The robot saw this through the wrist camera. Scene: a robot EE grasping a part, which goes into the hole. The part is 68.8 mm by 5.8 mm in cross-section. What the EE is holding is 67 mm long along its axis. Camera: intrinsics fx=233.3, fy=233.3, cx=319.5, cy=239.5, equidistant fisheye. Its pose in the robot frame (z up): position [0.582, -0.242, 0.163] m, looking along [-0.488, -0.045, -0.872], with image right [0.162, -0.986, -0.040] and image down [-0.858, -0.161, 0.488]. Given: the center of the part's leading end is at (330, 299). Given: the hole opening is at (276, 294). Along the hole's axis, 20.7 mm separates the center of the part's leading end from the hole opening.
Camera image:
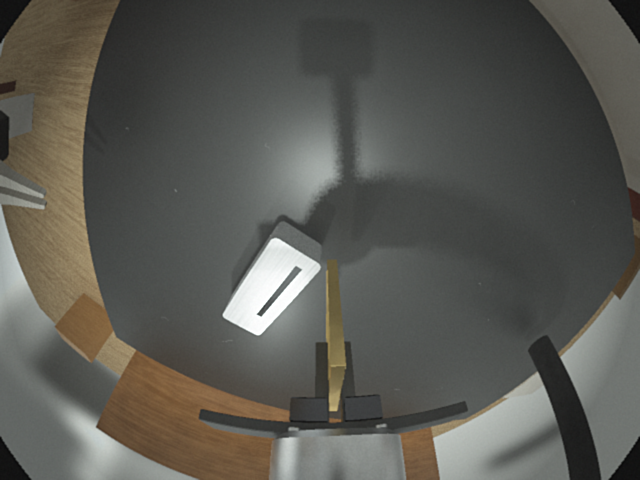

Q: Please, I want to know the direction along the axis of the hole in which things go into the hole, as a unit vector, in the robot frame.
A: [0.00, 0.00, -1.00]
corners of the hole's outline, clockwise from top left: (295, 265), (302, 269), (261, 317), (255, 314)
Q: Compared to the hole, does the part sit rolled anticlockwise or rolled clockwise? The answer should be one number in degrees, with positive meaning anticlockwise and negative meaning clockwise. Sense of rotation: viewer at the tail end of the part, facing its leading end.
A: 36
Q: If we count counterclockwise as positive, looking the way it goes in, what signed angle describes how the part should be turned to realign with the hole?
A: -36°
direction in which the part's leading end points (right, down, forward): [0.00, -0.54, 0.84]
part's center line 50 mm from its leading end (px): (333, 366)
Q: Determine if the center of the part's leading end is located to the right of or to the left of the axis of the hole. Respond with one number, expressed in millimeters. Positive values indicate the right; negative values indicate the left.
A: 39.9
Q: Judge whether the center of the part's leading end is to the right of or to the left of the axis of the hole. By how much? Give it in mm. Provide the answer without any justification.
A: right, 39.9 mm
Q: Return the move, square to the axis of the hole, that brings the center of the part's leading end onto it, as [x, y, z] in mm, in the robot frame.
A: [-23.8, 39.8, 0.0]
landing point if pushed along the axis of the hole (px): (330, 280)
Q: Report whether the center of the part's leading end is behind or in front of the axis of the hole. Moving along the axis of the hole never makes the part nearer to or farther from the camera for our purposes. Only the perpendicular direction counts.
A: in front
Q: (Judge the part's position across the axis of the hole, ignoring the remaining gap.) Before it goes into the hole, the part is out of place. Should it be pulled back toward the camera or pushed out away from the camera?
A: Pushed out
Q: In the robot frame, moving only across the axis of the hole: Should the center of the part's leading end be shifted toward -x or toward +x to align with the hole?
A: -x
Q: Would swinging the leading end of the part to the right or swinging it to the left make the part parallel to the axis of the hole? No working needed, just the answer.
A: right
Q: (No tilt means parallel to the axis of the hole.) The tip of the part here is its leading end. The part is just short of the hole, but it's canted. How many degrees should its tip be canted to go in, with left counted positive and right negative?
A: -3°
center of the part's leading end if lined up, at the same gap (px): (271, 313)
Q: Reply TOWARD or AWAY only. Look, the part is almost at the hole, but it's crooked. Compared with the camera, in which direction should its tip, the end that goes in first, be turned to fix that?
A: AWAY
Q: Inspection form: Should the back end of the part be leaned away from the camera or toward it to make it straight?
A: The back end should be leaned 3° toward the camera.
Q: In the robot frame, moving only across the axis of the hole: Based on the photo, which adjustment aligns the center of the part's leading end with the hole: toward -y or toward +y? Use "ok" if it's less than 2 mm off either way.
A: +y
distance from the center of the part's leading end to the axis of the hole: 46.4 mm
